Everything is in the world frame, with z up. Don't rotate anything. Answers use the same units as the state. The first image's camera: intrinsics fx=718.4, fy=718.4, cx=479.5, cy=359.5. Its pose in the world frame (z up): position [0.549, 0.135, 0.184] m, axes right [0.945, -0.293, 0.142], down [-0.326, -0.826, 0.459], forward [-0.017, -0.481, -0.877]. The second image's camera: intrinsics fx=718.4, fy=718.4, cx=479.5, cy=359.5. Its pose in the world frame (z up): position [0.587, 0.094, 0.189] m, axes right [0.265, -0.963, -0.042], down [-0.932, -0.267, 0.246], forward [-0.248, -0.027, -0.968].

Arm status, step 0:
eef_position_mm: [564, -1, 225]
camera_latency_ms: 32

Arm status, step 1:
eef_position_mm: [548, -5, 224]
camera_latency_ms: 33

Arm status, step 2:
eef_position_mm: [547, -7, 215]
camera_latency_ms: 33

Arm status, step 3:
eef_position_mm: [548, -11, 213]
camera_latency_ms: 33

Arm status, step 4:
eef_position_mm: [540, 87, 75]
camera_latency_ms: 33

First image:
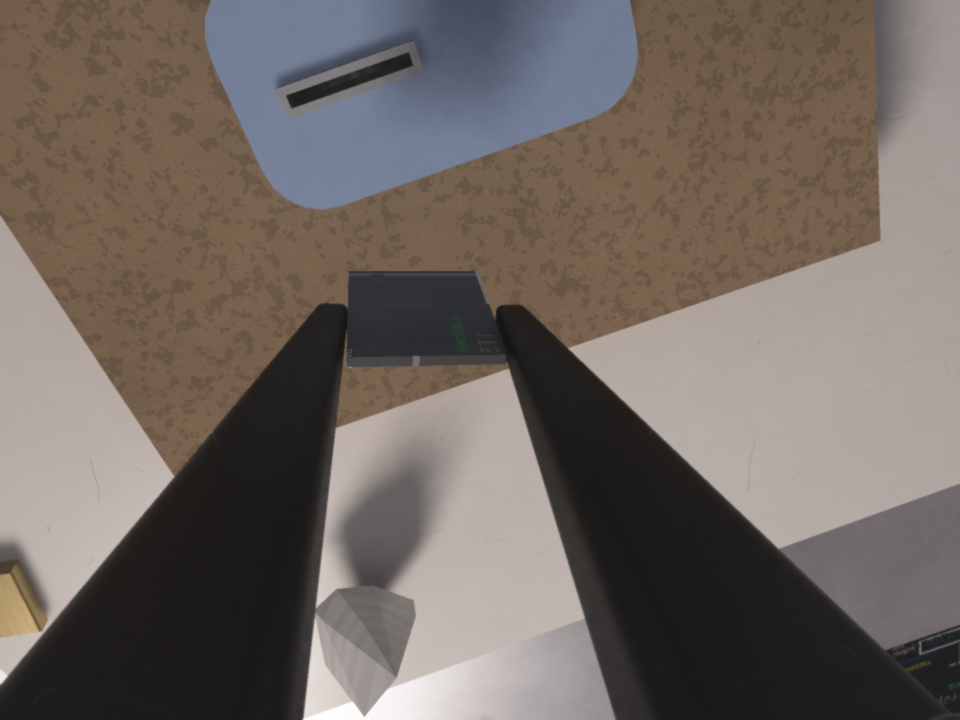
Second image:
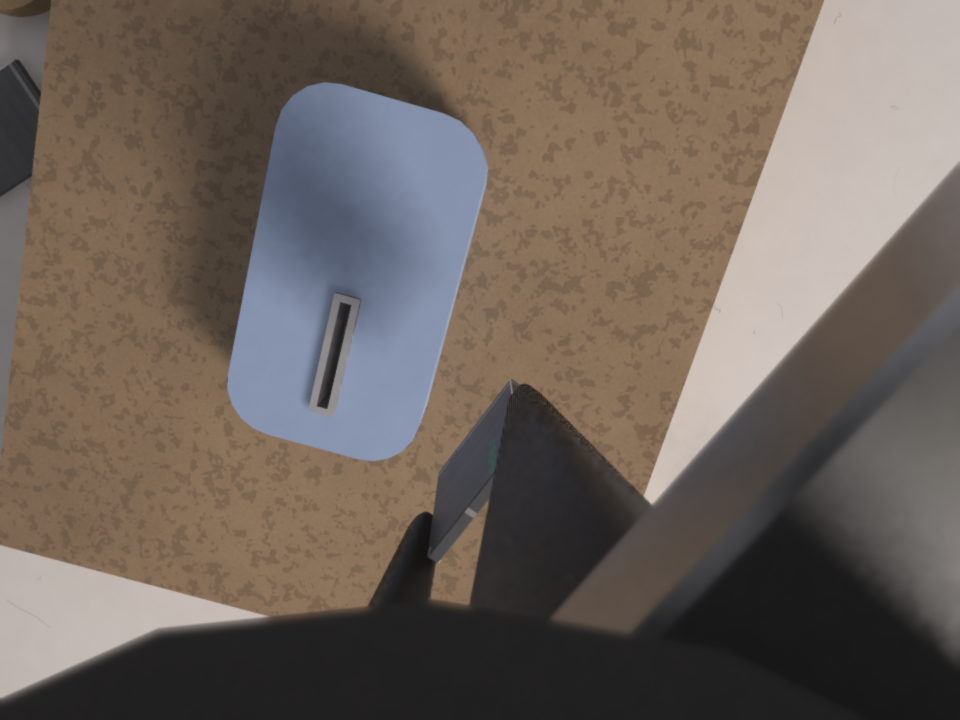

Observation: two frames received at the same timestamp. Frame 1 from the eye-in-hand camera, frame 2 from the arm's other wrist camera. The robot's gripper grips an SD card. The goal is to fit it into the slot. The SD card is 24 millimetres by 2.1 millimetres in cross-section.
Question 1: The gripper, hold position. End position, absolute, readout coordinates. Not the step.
[540, 87, 75]
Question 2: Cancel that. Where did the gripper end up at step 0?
[564, -1, 225]
